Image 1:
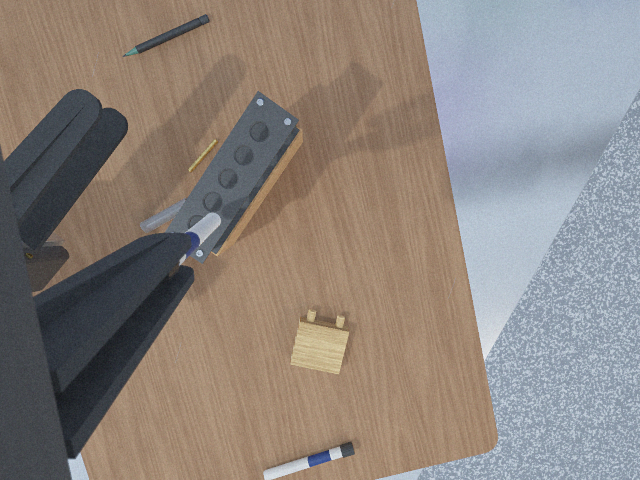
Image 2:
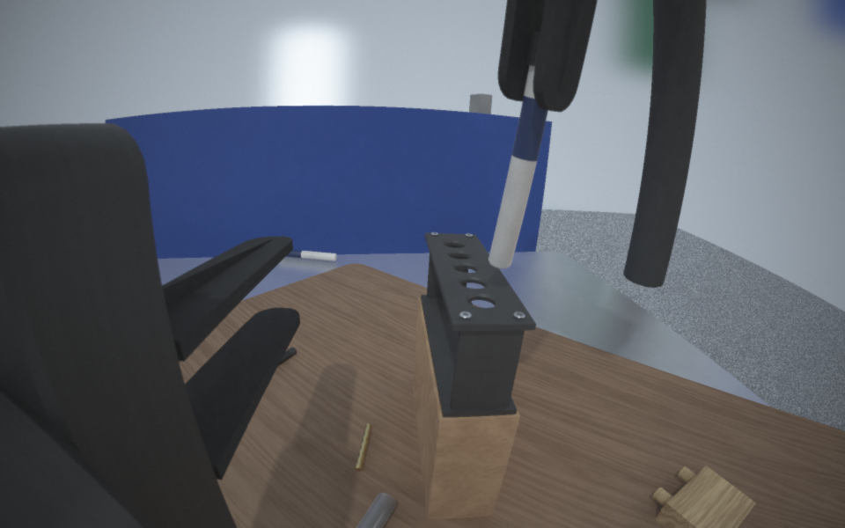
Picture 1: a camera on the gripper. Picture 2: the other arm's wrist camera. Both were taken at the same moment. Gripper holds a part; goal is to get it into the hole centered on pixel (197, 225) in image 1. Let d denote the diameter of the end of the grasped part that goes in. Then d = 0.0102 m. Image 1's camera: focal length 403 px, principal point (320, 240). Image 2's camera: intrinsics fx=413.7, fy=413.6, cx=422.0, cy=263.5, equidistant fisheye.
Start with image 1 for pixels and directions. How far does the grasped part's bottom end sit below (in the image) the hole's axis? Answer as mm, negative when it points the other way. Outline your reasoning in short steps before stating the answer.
Leading end at (213, 220), hole at (197, 225)
Gap along the axis ≈ 12.7 mm
Pushed straight in, it lands at (217, 218)
Its miss has a component of 6.2 px up in the image
Scale that way ≈ 1.46 px/mm
Offset = 6.2 / 1.46 = 4.2 mm
Final answer: -4.2

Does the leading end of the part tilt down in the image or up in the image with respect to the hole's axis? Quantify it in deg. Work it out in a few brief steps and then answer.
Leading end at (213, 220)
30 mm back along its center line: (200, 231)
If it were straight, that would be at (201, 223)
The difference has a component of 8.5 px down in the image
At about 1.72 px/mm, that's 8.5 / 1.72 = 4.9 mm
Its tail end leans asin(4.9 / 30) = 9° that way, so its leading end points up in the image
Final answer: Up, 9°

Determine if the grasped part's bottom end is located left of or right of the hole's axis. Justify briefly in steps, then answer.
Leading end at (213, 220), hole at (197, 225)
Gap along the axis ≈ 12.7 mm
Pushed straight in, it lands at (217, 218)
Its miss has a component of 20.2 px right
Scale that way ≈ 1.48 px/mm
Offset = 20.2 / 1.48 = 13.6 mm
Final answer: Right
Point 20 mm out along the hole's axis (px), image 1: (189, 227)
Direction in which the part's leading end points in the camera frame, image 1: [0.00, -0.28, 0.96]
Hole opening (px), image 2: (482, 300)
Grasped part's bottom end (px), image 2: (499, 263)
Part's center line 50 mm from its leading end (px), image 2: (525, 153)
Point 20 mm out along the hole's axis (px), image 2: (487, 255)
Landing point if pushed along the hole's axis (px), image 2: (495, 289)
